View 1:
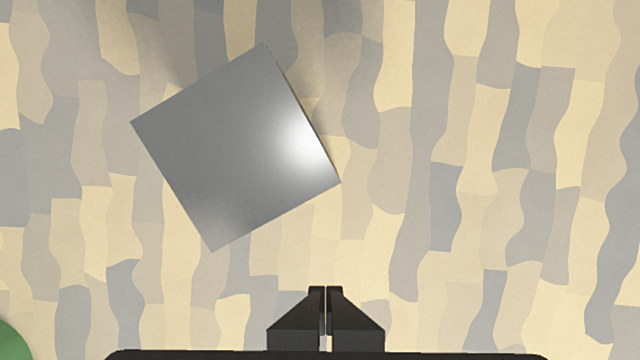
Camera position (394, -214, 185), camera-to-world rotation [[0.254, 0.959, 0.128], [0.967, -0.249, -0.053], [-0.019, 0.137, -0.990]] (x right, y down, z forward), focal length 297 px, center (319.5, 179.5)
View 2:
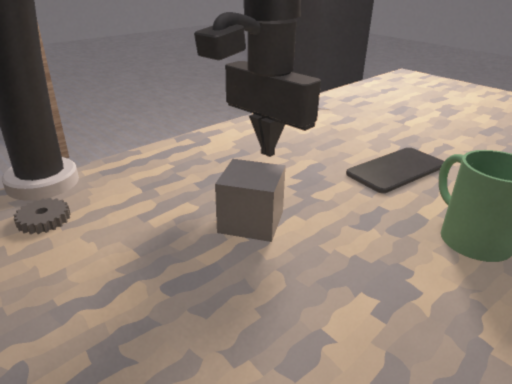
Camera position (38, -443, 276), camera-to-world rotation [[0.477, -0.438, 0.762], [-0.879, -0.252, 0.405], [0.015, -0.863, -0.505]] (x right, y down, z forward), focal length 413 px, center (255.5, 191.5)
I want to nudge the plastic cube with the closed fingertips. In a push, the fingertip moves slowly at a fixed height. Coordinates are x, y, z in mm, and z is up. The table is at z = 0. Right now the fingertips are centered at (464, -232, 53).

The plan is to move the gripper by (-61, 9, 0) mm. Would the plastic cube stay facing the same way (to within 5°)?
No.

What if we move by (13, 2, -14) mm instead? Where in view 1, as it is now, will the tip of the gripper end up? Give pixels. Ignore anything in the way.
(335, 303)

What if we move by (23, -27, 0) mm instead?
(283, 351)

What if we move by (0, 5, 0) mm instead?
(335, 292)

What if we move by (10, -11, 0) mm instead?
(309, 319)

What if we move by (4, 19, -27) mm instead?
(360, 268)
